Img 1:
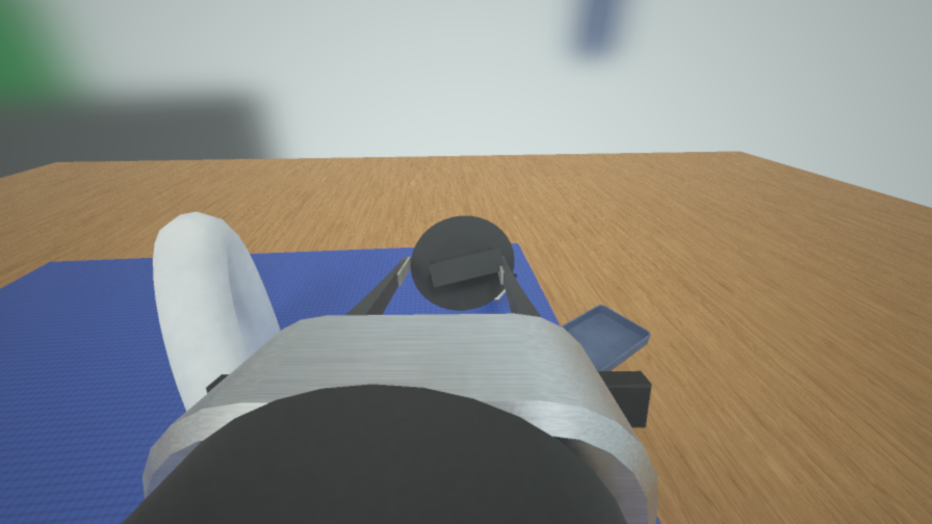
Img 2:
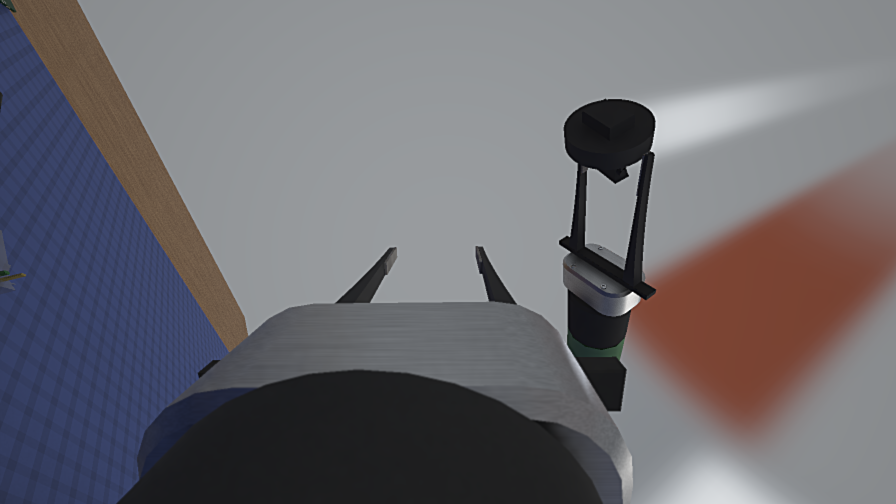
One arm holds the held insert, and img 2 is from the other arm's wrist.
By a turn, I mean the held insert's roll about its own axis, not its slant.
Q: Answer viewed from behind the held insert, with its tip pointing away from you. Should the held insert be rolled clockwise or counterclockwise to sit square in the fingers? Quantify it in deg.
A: clockwise, 12 deg
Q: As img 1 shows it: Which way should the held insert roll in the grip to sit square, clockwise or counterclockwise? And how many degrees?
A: clockwise, 12 deg
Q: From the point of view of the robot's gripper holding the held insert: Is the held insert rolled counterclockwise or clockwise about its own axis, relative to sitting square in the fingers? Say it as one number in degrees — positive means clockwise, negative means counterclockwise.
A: -12
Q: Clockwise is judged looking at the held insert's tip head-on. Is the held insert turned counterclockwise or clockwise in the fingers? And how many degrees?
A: clockwise, 12 deg
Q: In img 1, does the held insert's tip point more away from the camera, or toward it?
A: away
